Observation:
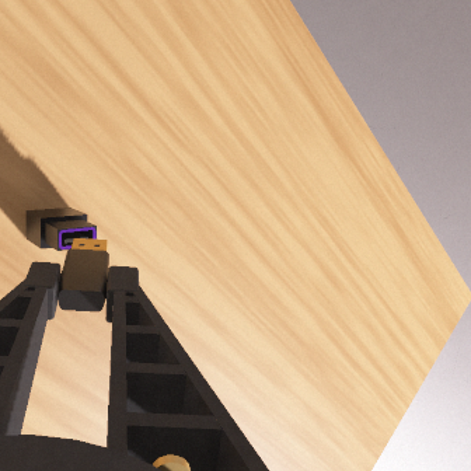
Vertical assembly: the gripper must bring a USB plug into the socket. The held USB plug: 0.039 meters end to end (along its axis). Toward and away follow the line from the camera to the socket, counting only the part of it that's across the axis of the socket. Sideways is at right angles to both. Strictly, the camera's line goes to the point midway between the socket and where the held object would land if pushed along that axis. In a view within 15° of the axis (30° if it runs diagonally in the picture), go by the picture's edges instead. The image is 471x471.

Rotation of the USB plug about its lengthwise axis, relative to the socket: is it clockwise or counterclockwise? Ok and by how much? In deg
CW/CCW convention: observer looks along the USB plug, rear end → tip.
0.0°
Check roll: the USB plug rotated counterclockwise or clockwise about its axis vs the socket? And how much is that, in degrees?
0.0°
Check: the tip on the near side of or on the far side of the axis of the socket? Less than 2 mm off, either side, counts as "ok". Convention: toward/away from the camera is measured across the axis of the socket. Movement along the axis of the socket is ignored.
ok
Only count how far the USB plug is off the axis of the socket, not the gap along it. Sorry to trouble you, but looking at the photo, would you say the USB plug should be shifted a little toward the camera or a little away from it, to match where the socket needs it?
toward
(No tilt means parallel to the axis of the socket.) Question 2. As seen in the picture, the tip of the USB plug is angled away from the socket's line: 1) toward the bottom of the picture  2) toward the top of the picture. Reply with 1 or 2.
2
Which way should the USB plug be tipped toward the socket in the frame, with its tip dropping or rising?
dropping
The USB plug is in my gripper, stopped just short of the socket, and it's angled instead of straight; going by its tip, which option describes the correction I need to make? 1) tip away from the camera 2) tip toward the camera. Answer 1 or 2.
2
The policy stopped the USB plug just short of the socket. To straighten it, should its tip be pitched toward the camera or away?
Its tip should be pitched toward the camera.
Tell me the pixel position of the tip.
x=90, y=244
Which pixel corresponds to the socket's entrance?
x=77, y=238
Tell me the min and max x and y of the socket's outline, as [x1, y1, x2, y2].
[61, 229, 93, 246]
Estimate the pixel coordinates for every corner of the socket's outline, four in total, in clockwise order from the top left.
x=61, y=232, x=93, y=229, x=93, y=243, x=61, y=246
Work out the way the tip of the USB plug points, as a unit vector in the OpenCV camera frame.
[-0.01, -0.34, 0.94]
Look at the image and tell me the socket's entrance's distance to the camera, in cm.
19.1 cm
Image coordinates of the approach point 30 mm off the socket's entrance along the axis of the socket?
x=114, y=257
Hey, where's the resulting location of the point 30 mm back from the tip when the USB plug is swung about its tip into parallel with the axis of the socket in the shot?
x=130, y=265
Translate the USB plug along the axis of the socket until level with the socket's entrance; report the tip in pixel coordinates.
x=80, y=239
